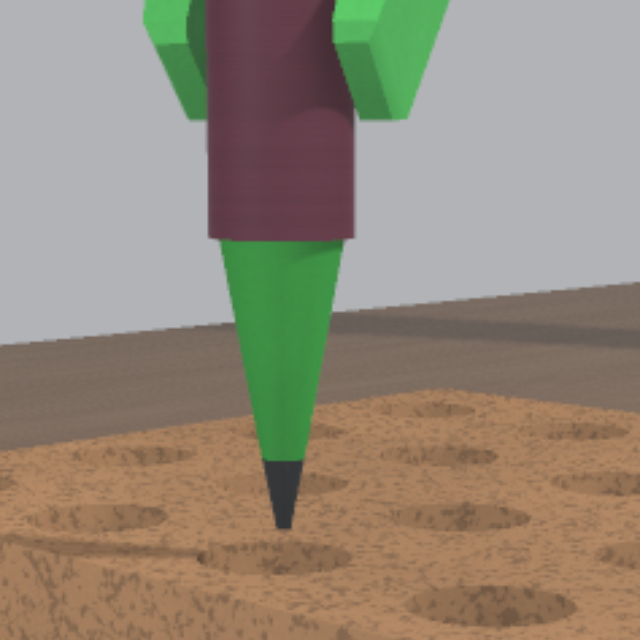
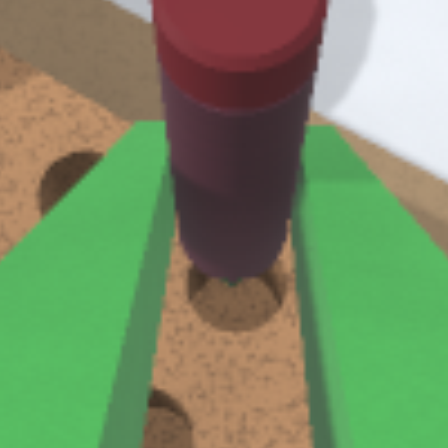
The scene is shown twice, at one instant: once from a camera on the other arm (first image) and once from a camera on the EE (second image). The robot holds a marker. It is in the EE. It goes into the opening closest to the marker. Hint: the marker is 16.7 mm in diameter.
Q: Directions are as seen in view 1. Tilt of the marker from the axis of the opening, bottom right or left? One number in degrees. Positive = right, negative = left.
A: 0
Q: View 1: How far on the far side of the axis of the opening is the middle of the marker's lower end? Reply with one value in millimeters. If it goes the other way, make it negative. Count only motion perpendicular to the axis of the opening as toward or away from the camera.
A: 0.1
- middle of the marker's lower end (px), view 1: (283, 529)
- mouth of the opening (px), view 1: (274, 557)
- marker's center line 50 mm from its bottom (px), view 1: (281, 90)
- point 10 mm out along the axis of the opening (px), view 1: (274, 472)
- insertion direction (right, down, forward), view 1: [0.00, 0.98, 0.19]
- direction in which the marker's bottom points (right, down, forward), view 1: [0.00, 0.98, 0.19]
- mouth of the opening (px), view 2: (236, 284)
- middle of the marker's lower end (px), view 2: (231, 282)
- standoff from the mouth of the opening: 3.3 mm
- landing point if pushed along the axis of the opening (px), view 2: (231, 286)
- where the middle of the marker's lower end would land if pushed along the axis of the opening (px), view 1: (283, 556)
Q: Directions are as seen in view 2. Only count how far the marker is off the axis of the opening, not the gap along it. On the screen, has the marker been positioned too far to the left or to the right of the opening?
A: It has been positioned too far to the left.
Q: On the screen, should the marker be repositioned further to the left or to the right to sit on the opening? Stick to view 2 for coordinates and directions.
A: It should be repositioned further to the right.
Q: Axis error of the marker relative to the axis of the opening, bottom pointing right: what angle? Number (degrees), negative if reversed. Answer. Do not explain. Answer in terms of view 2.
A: 0
